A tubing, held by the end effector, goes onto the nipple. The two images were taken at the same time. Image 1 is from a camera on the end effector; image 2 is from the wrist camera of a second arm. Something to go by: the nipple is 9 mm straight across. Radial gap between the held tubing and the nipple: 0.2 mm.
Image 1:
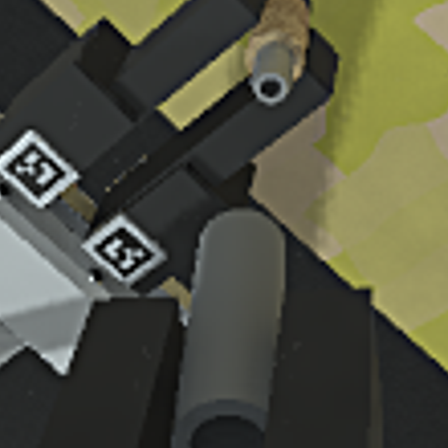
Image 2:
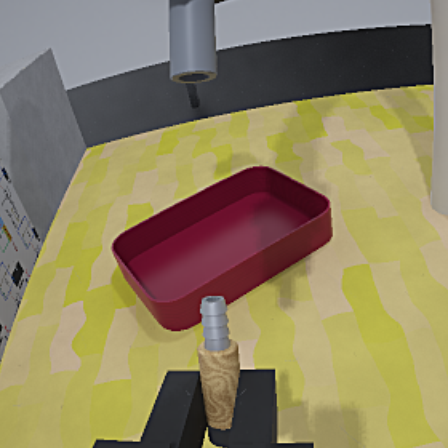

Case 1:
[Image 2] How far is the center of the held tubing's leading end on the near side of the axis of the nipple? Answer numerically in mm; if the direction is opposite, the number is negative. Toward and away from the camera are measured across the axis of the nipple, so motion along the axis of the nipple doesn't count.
-1.3
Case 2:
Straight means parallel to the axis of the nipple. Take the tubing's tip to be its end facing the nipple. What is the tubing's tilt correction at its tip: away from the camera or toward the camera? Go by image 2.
The tip needs 5° away from the camera.
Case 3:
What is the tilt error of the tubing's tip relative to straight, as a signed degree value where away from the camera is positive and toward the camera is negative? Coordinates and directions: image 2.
-5°
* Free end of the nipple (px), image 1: [270, 88]
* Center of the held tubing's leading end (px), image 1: [242, 247]
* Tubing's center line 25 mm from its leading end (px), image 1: [236, 326]
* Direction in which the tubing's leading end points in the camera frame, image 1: [-0.06, -0.32, 0.94]
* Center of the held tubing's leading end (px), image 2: [193, 77]
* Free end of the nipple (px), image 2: [212, 299]
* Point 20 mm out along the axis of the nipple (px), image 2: [207, 237]
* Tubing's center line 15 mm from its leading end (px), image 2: [192, 31]
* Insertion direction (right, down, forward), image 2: [0.04, 0.95, 0.31]
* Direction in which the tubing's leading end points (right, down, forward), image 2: [0.06, 0.97, 0.22]
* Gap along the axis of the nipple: 68.7 mm
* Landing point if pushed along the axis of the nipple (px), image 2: [208, 298]
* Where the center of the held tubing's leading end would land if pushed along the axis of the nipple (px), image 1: [269, 80]
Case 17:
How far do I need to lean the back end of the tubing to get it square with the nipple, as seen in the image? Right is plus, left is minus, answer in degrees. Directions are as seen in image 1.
-2°
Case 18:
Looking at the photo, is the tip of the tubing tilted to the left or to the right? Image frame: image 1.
To the left.
